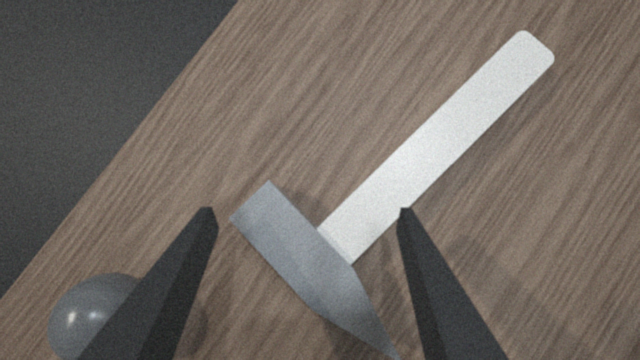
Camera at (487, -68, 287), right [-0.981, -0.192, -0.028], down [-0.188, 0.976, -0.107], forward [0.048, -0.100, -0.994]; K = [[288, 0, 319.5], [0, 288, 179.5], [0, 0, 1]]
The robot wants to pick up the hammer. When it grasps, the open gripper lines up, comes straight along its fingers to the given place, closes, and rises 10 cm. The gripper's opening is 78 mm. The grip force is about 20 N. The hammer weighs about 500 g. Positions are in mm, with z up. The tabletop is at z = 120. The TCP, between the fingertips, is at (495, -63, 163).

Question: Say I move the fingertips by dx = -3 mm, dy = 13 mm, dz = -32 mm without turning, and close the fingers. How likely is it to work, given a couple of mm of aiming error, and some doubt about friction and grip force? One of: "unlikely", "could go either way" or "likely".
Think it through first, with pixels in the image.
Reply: Open fingertips: (238, 241) and (384, 241)
Their height above the table: 11 mm
Way in: clear.
The fingers overlap it by 31 mm from their tips.
Width at the pads: 65 mm
Once gripped, the pads press on it about 10° from head-on.
Weight: about 500 g
Center of mass: (321, 247)
The pads can hold that.
Answer: likely
